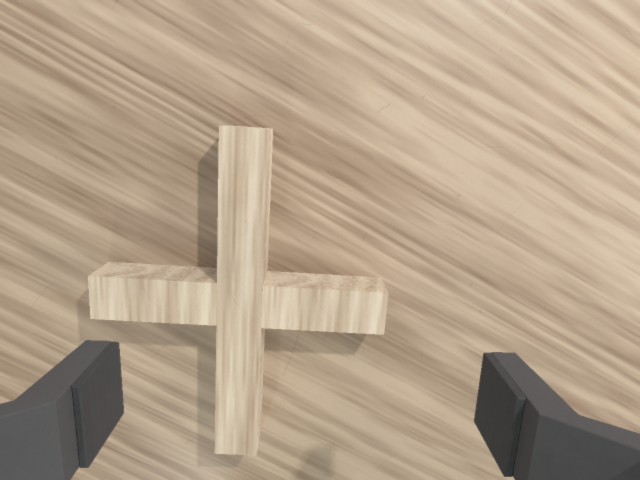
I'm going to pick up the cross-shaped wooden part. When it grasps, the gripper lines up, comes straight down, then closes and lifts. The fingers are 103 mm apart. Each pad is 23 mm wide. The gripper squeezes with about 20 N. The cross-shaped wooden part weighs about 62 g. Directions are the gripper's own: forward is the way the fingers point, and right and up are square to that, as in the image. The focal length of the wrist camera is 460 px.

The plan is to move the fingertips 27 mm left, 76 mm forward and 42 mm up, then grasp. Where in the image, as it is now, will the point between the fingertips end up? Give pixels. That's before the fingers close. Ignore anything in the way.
[244, 195]

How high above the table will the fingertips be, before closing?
11 mm

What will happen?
It's held firmly, and lifts cleanly.

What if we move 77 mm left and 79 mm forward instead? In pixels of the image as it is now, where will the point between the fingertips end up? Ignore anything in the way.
[136, 282]

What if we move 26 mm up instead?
[305, 298]

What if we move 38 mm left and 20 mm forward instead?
[187, 346]
